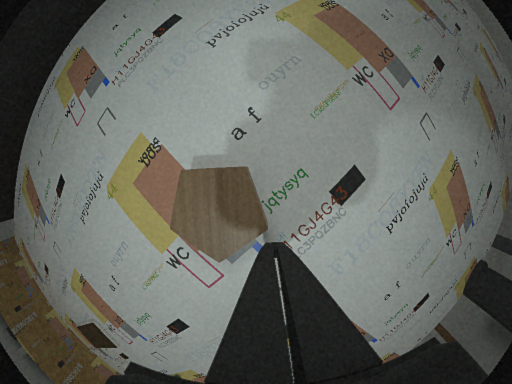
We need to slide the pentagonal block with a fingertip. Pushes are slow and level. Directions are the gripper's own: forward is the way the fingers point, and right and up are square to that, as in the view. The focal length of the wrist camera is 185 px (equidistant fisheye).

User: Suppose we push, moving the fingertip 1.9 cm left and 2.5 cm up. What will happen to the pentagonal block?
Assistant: It slides, and turns counterclockwise by about 10° (seen from above).
